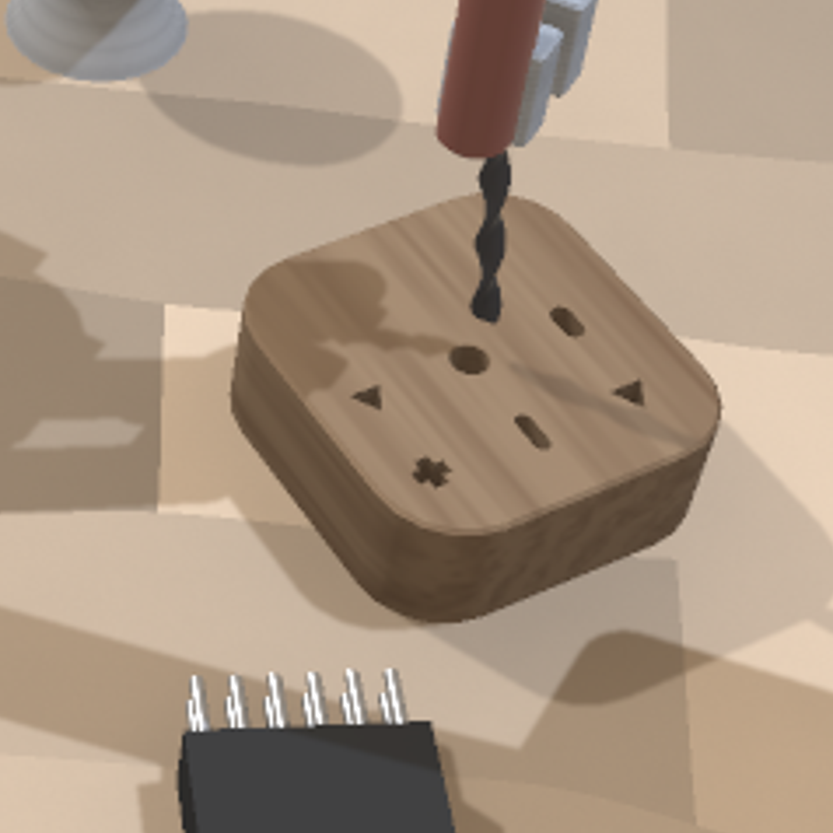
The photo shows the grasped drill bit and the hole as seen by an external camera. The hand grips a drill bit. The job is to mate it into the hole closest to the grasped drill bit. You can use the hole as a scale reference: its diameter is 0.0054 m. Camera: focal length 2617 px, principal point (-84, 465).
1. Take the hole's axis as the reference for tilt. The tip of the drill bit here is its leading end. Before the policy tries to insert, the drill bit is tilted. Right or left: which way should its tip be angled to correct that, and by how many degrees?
Left, 7.7 degrees
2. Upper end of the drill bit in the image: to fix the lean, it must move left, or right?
right
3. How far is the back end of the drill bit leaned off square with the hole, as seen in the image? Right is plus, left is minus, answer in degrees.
-7.7°
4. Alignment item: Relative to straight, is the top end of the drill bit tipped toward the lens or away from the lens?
The top end is tipped 5.6° away from the lens.
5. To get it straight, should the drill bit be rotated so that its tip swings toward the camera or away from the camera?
Away from the camera
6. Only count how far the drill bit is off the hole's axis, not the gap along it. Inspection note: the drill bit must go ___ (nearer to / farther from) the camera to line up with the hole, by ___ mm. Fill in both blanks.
Nearer to, 2.2 mm
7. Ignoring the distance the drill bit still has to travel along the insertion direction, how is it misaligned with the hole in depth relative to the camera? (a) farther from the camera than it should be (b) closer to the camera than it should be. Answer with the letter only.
a
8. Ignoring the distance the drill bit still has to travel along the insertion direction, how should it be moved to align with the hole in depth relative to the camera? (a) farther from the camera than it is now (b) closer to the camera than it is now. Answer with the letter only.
b
